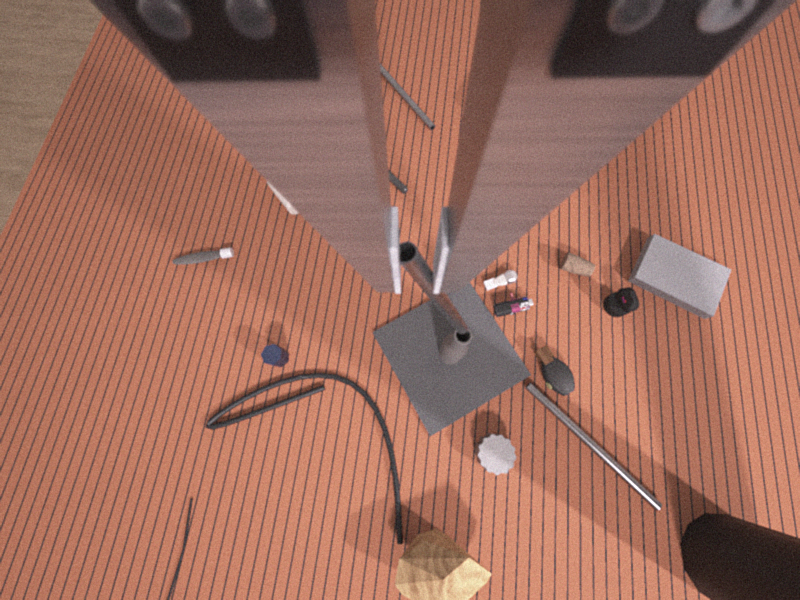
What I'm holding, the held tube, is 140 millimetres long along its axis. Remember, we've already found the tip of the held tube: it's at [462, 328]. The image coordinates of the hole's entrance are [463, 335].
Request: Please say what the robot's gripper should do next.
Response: Tilt the held tube's back end 15° right, pivoting on its tip. Move the held tube 2.7 mm right and 1.9 mm down in the image. Then push it straight in.
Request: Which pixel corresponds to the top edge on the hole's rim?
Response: [462, 328]
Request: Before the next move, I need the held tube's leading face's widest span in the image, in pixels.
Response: 12 px
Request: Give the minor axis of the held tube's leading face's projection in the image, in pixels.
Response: 11 px
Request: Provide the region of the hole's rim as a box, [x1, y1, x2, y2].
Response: [456, 328, 470, 342]
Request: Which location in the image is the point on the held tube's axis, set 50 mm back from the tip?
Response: [450, 312]
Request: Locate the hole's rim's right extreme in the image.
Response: [470, 335]
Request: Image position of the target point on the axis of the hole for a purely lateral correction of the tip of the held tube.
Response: [466, 331]
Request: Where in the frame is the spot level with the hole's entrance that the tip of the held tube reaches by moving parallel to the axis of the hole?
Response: [459, 332]
